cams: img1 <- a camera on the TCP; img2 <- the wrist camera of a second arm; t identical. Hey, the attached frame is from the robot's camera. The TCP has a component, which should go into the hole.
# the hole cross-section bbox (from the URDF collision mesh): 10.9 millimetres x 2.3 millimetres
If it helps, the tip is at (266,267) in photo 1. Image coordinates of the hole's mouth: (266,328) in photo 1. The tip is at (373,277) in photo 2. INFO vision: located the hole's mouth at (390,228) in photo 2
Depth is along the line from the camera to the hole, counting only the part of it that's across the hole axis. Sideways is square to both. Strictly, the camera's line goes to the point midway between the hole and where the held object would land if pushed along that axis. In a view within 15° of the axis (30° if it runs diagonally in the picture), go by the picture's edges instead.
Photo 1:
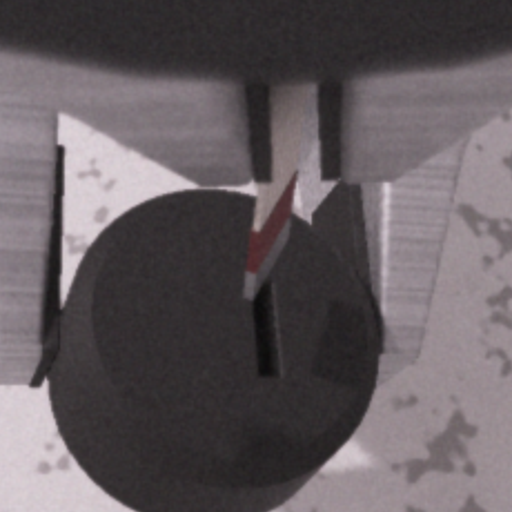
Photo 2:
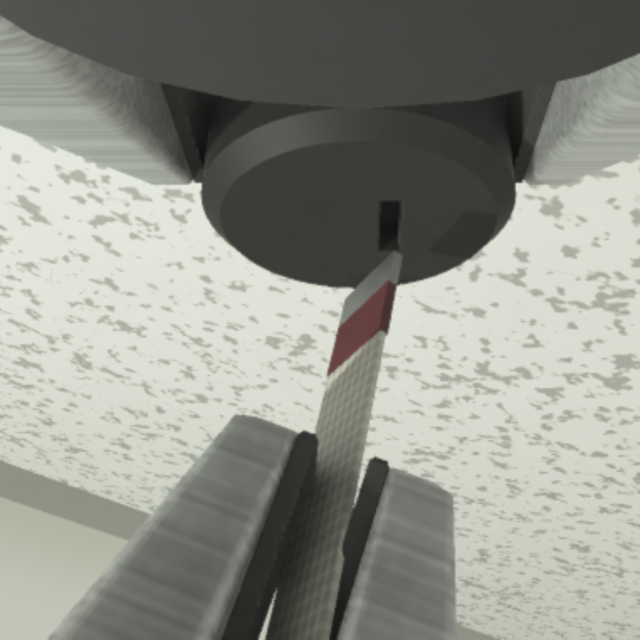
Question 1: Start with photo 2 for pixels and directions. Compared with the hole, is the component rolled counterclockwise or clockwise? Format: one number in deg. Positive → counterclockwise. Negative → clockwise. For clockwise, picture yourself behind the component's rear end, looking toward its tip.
-31

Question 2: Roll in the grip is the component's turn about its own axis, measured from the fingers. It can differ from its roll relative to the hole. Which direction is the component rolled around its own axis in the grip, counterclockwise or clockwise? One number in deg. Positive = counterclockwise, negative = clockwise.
-23

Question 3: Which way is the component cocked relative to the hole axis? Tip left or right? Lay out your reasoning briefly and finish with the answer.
Tip at (373,277)
30 mm back along its center line: (310,567)
If it were straight, that would be at (377,604)
The difference has a component of 62.7 px left
At about 12.62 px/mm, that's 62.7 / 12.62 = 5.0 mm
Its rear end leans asin(5.0 / 30) = 10° that way, so its tip points right
Answer: Right

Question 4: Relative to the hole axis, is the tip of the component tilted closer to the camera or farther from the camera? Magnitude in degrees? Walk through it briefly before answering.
If it were straight, the component would be seen about 62° from end-on
It's seen about 48° from end-on
Its rear end leans 62 - 48 = 14° closer to the camera, so its tip points farther from the camera
Answer: 14 degrees farther

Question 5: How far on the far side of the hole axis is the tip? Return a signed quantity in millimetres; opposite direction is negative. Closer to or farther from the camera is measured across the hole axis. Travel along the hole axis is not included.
-3.3

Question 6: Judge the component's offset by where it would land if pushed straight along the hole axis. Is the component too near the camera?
Yes
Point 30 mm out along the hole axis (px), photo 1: (364,184)
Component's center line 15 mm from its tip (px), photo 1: (280,162)
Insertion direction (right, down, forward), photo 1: [-0.31, 0.56, 0.77]
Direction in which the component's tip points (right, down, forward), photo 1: [-0.11, 0.75, 0.65]
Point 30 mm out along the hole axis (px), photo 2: (397,514)
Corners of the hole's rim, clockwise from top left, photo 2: (380,202), (402,202), (398,253), (378,253)
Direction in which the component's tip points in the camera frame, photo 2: [0.17, -0.60, 0.78]
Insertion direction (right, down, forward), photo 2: [0.00, -0.79, 0.62]
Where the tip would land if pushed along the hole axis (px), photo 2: (372,213)
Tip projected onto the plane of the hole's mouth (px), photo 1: (245,300)
